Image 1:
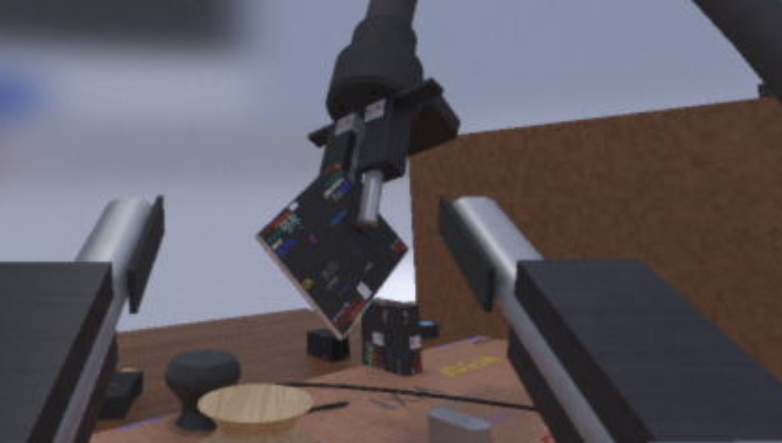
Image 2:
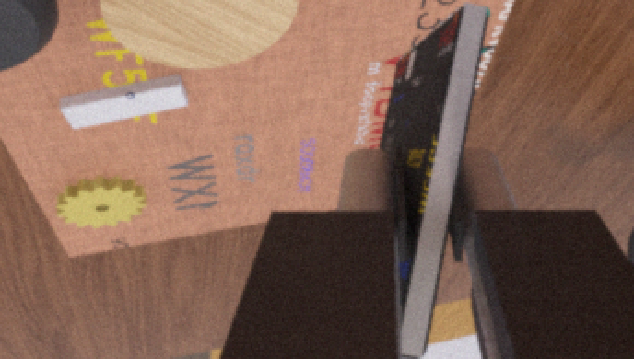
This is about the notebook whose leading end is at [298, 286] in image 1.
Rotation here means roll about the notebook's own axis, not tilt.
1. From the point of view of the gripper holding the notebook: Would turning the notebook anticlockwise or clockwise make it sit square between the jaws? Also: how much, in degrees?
Anticlockwise, 12.3 degrees
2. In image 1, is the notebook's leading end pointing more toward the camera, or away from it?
Toward
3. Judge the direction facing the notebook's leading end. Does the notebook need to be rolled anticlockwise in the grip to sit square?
No
